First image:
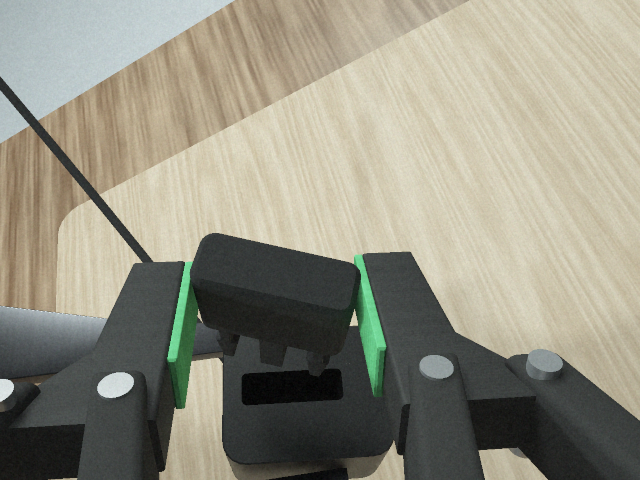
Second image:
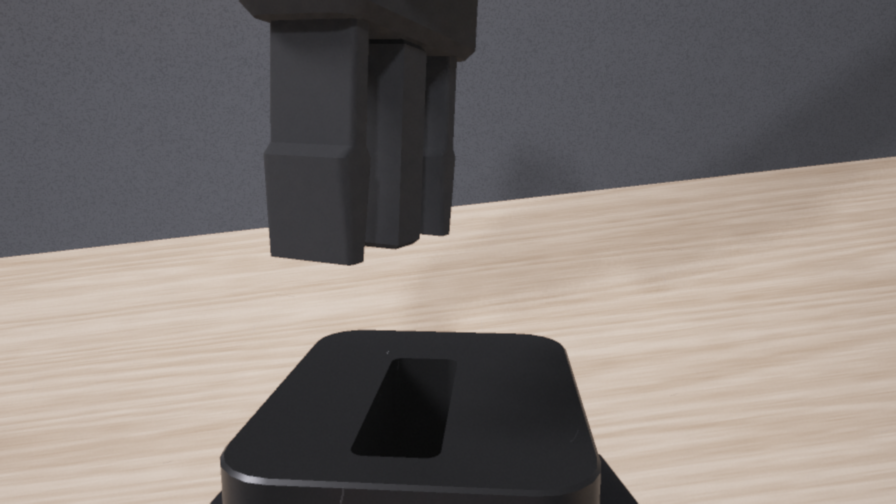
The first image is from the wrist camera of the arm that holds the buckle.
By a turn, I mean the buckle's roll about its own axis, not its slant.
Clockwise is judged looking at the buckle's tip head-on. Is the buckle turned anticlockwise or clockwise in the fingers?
anticlockwise
